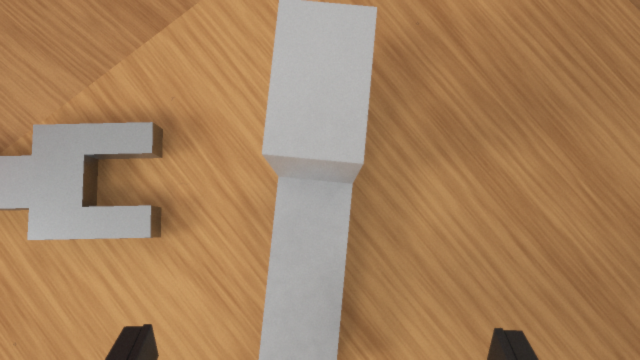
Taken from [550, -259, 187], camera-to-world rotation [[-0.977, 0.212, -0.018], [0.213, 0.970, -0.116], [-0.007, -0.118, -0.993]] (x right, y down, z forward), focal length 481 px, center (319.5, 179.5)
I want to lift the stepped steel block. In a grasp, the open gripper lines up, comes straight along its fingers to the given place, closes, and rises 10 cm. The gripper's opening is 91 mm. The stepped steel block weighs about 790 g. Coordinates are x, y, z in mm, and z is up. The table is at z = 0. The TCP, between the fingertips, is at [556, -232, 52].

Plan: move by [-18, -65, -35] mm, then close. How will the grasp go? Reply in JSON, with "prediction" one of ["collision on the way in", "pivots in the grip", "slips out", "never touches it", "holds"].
{"prediction": "holds"}

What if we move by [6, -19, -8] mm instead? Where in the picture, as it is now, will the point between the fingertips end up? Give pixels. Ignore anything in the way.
[290, 273]

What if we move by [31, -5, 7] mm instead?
[202, 353]
